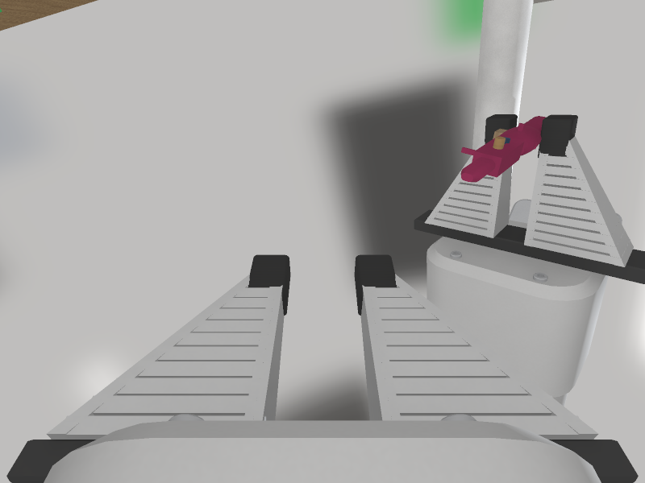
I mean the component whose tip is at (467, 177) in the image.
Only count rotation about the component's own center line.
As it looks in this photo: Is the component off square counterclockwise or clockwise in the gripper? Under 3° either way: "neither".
clockwise

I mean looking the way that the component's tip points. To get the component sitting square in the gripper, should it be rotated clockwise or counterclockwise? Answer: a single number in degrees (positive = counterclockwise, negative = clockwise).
-10

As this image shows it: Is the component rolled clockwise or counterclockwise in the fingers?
clockwise
